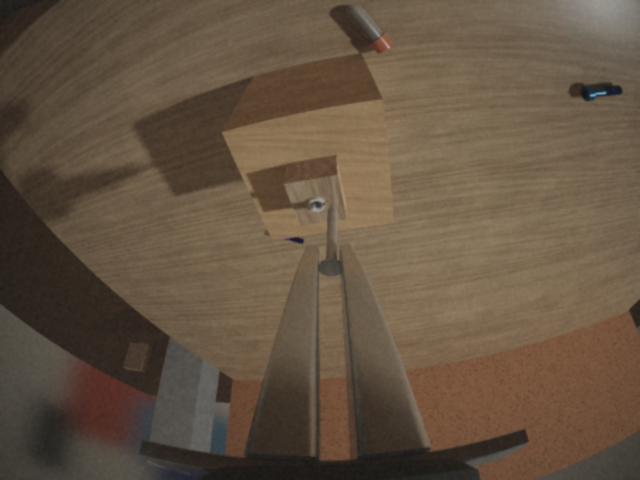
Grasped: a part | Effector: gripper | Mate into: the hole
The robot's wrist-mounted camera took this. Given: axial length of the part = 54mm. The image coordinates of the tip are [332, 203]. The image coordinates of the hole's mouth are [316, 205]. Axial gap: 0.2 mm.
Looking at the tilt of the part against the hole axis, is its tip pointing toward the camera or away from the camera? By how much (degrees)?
away, 5°
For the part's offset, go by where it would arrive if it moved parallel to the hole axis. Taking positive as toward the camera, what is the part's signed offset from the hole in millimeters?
+2 mm
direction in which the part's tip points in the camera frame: [0.04, -0.68, 0.73]
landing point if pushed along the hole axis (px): [332, 203]
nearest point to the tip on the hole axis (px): [316, 205]
